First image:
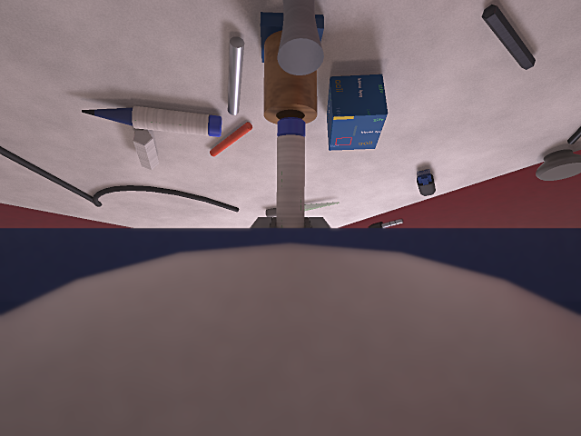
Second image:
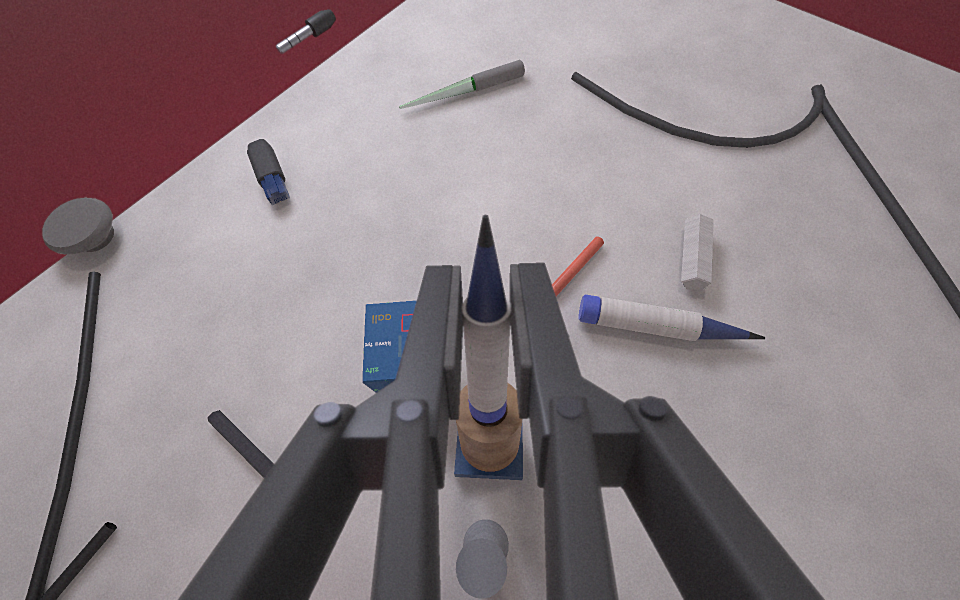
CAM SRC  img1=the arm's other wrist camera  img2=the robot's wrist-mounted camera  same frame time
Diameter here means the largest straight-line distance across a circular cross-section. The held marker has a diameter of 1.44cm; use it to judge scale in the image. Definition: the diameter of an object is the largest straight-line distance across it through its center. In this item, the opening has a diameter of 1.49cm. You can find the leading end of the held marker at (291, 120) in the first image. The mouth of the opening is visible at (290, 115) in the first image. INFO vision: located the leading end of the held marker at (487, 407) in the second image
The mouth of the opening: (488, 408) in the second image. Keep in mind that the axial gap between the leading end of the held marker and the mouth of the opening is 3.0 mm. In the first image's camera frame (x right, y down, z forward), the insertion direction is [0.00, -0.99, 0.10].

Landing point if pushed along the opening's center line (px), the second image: (487, 410)
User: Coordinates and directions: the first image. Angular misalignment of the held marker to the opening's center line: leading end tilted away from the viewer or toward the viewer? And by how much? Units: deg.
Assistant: Toward, 7 degrees
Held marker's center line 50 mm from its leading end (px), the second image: (486, 322)
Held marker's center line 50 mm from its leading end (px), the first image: (290, 218)
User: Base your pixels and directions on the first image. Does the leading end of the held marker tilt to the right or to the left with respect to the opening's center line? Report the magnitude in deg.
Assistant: 0 degrees
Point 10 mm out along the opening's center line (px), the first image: (290, 134)
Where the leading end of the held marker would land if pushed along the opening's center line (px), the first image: (291, 115)
